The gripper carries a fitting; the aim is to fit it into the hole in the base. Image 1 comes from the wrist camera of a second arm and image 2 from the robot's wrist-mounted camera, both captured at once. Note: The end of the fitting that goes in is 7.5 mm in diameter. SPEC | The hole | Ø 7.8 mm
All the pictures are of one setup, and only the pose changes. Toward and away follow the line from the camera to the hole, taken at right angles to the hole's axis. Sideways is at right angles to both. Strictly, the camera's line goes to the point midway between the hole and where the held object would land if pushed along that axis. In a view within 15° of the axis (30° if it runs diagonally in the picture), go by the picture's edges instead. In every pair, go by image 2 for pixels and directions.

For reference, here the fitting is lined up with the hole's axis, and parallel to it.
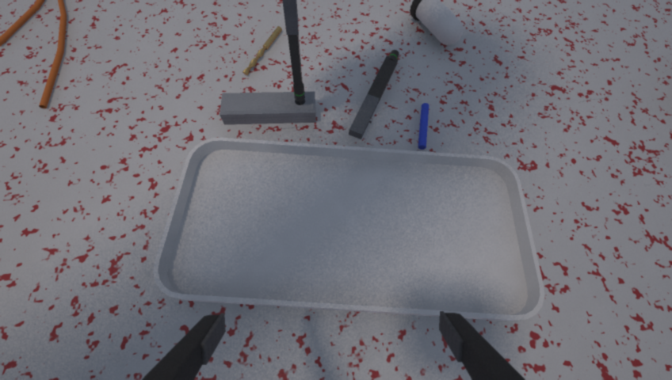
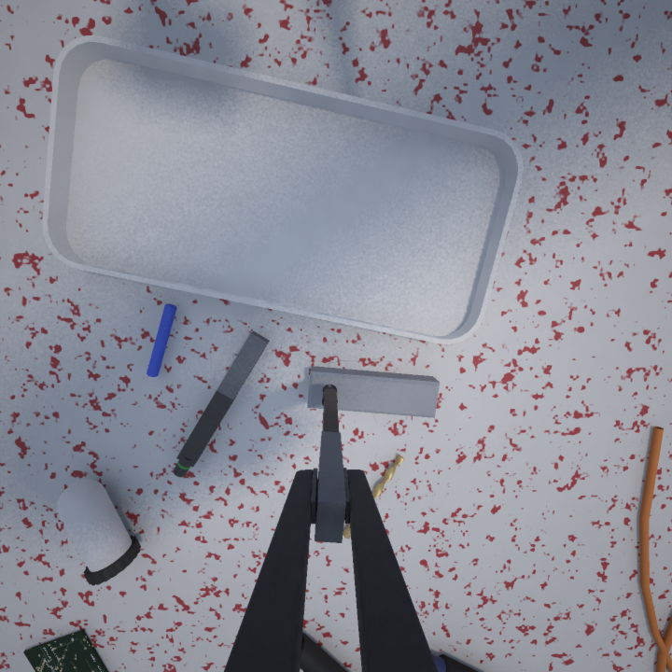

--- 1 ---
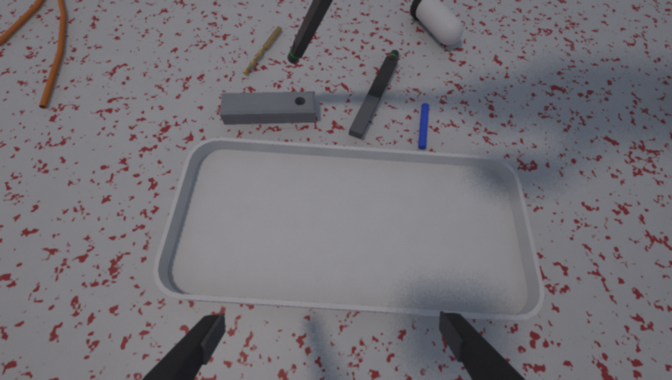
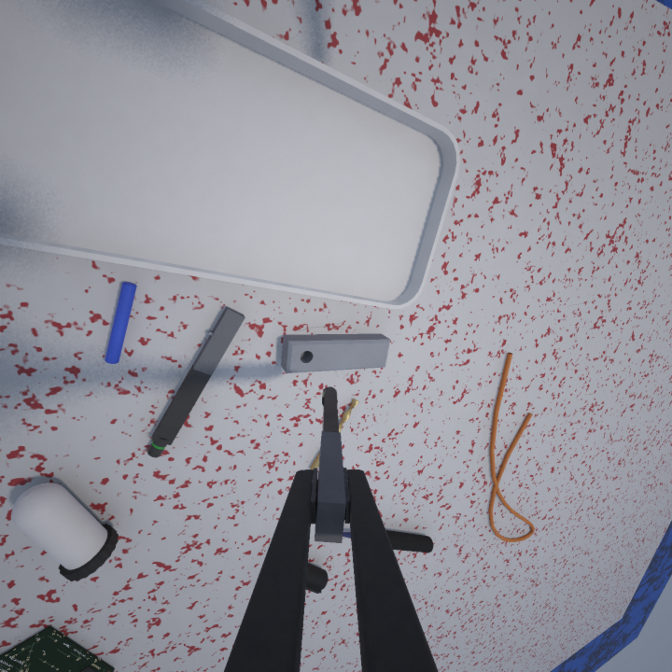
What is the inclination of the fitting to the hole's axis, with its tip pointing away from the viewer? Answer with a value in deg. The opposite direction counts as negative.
23
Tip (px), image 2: [329, 393]
